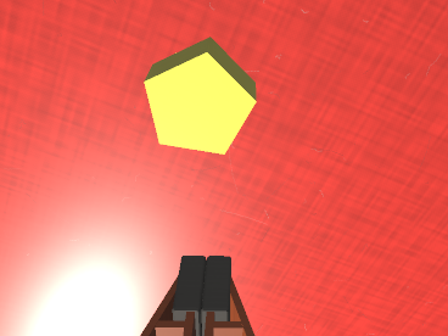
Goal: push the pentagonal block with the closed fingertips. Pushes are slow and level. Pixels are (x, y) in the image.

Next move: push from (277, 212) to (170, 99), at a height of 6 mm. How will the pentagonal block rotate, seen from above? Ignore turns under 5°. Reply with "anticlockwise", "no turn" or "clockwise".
clockwise
